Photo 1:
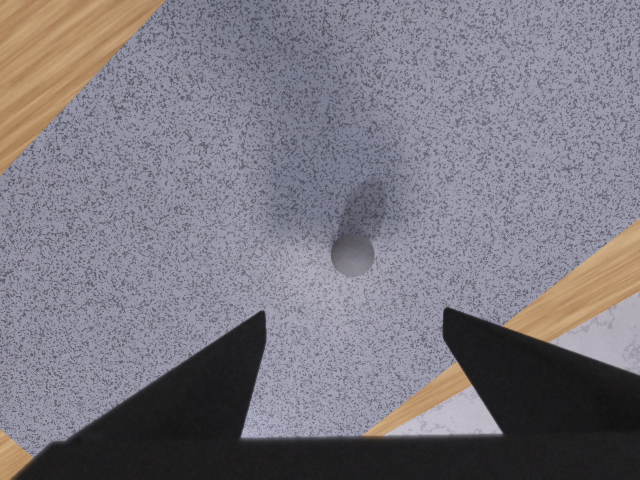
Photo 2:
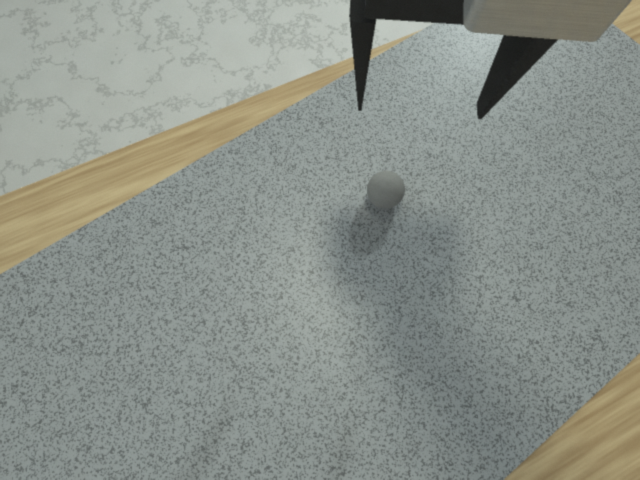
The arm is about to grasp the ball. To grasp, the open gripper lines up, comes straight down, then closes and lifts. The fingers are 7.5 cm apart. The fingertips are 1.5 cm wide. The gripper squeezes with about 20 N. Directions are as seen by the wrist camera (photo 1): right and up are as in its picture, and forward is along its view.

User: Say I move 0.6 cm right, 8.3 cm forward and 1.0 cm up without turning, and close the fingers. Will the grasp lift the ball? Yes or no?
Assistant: No
